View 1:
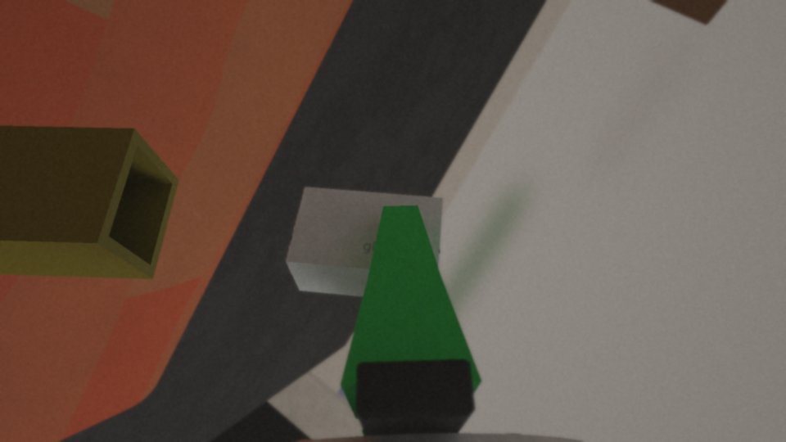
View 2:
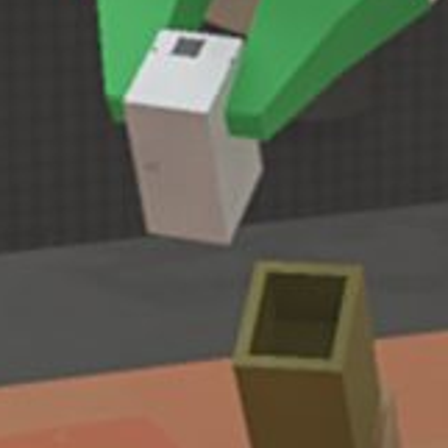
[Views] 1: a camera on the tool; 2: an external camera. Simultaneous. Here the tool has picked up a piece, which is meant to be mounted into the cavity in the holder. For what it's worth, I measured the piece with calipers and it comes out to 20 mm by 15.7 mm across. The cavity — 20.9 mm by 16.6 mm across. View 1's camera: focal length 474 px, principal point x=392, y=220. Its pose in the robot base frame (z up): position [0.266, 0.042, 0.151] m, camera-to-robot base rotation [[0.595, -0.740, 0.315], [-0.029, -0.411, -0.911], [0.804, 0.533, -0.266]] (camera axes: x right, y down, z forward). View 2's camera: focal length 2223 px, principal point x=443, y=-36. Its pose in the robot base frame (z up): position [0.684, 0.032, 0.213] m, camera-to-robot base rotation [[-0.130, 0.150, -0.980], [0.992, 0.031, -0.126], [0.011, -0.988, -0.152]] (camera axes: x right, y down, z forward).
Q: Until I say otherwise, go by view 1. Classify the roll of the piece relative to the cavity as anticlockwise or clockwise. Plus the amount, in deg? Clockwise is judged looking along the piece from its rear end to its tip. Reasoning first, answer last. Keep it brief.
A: Across its tip, its midline runs from x=292, y=276 to x=309, y=204
Matched to the cavity, that would run from x=293, y=278 to x=308, y=202
So it's rolled about 7° clockwise
So: clockwise, 7 degrees
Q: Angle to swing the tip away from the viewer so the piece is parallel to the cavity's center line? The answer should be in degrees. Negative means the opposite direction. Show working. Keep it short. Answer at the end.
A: If it were straight, the piece would be seen about 77° from end-on
It's seen about 75° from end-on
Its rear end leans 77 - 75 = 2° toward the viewer, so its tip points away from the viewer
So: -2
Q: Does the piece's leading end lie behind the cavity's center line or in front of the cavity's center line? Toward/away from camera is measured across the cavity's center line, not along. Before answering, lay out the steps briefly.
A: View 1: tip at x=301, y=239, cavity at x=144, y=207
View 2: tip at x=205, y=201, cavity at x=298, y=314
Let g be the gap along the axis, d the offset away from view 1's camera, and s the offset downward in view 1
s ≈ 6.4 mm
In view 1 it looks 33.8 mm out along the axis: 0.87 g + 0.5 d - 0.02 s = 33.8
In view 2 it looks -13.2 mm across the axis (right is positive): -0.99 d - 0.1 s = -13.2
Solving: g = 31.7 mm, d = 12.7 mm
So: behind
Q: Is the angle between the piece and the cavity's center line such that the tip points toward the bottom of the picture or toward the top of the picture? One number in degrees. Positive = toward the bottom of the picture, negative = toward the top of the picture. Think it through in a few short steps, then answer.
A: Tip at x=301, y=239
30 mm back along its center line: x=425, y=250
If it were straight, that would be at x=425, y=242
The difference has a component of 7.3 px toward the bottom of the picture
At about 4.19 px/mm, that's 7.3 / 4.19 = 1.7 mm
Its rear end leans asin(1.7 / 30) = 3° that way, so its tip points toward the top of the picture
So: -3
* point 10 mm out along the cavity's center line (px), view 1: x=189, y=208
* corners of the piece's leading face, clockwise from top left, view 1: x=304, y=186, x=314, y=221, x=298, y=290, x=285, y=261
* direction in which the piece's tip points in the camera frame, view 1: [-0.99, -0.08, 0.08]
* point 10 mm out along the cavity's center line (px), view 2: x=292, y=282
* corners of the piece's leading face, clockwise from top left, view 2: x=184, y=159, x=261, y=170, x=228, y=245, x=148, y=233
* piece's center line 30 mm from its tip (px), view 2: x=186, y=83
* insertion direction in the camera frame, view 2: [0.07, 0.73, 0.68]
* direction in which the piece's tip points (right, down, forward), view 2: [0.05, 0.78, 0.63]
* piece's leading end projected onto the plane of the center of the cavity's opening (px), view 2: x=229, y=307
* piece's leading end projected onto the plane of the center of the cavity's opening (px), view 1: x=172, y=235
